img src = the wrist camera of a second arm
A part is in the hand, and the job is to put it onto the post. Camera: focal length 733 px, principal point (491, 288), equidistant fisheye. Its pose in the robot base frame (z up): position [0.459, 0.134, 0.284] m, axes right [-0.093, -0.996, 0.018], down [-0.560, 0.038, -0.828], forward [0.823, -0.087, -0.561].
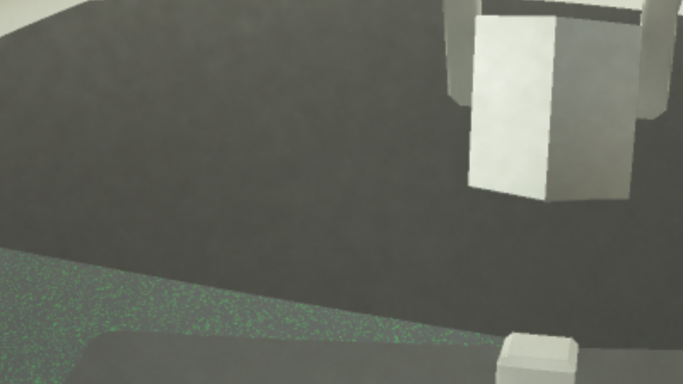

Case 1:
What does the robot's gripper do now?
It's lined up and straight, so slide it straight on.

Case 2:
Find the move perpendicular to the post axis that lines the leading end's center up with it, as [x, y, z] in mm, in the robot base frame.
[0.0, 0.0, 0.0]

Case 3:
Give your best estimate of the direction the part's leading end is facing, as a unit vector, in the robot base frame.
[-0.27, 0.06, -0.96]

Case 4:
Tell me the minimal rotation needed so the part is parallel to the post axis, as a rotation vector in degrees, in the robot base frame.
[0, 0, 0]
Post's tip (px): (539, 345)
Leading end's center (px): (551, 185)
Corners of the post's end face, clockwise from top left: (511, 331), (572, 337), (570, 361), (504, 355)
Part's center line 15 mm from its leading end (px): (557, 89)
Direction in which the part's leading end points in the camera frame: [-0.05, 0.95, 0.31]
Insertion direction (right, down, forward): [-0.05, 0.95, 0.31]
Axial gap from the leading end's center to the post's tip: 27 mm
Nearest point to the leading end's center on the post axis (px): (551, 185)
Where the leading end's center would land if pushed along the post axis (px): (539, 345)
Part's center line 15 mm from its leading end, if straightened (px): (557, 89)
